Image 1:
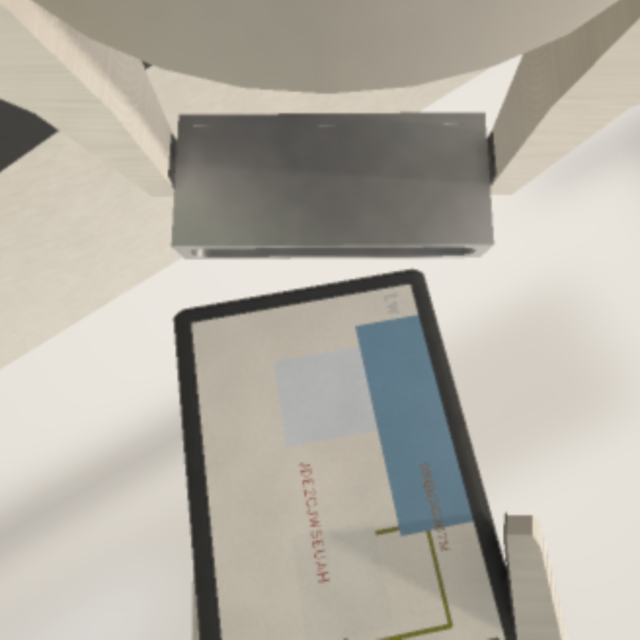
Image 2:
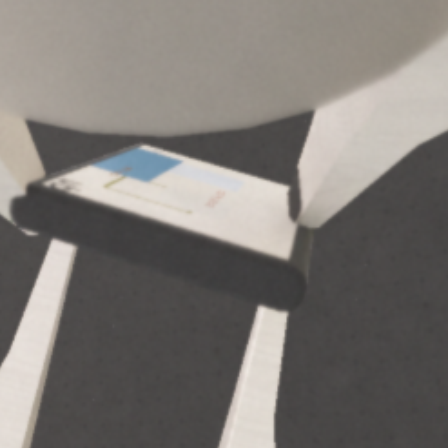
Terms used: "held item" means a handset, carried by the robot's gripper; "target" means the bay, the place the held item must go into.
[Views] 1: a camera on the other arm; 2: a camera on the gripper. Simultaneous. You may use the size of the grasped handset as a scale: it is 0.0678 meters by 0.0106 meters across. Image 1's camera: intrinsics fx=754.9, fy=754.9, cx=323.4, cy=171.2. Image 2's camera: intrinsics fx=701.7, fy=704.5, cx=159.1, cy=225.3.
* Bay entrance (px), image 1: [332, 252]
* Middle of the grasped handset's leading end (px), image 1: [299, 294]
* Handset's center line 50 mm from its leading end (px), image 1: [335, 490]
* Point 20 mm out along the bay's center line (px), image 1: [332, 336]
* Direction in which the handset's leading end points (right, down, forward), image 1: [-0.18, -0.83, 0.53]
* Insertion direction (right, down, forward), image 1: [0.00, -0.96, 0.29]
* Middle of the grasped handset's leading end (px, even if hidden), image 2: [221, 180]
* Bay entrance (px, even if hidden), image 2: [180, 235]
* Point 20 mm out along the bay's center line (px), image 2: [183, 236]
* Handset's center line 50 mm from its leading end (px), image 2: [194, 206]
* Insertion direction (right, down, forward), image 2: [-0.01, 0.01, 1.00]
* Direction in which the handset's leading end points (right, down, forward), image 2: [0.24, -0.20, 0.95]
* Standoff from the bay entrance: 7.1 mm
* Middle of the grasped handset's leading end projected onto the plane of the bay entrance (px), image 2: [219, 182]
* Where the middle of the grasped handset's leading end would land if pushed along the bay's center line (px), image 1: [300, 267]

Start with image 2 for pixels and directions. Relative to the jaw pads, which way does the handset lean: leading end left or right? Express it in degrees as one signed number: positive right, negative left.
13

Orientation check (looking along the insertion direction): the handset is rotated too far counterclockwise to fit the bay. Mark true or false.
False

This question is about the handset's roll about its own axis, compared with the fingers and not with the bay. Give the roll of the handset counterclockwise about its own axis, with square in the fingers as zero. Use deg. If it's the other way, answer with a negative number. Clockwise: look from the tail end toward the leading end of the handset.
-16

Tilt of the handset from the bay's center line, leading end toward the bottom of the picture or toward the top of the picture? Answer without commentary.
Up

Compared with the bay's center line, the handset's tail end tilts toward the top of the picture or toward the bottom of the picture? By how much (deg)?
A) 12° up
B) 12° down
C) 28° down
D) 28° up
B

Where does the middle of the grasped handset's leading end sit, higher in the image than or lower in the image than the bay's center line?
Higher

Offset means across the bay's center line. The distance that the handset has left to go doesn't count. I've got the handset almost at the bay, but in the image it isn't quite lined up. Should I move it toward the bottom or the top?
bottom

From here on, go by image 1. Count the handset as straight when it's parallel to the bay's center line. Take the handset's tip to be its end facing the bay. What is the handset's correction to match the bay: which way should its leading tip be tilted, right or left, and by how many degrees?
Right, 10 degrees

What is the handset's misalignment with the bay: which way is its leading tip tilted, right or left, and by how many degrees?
Left, 10 degrees
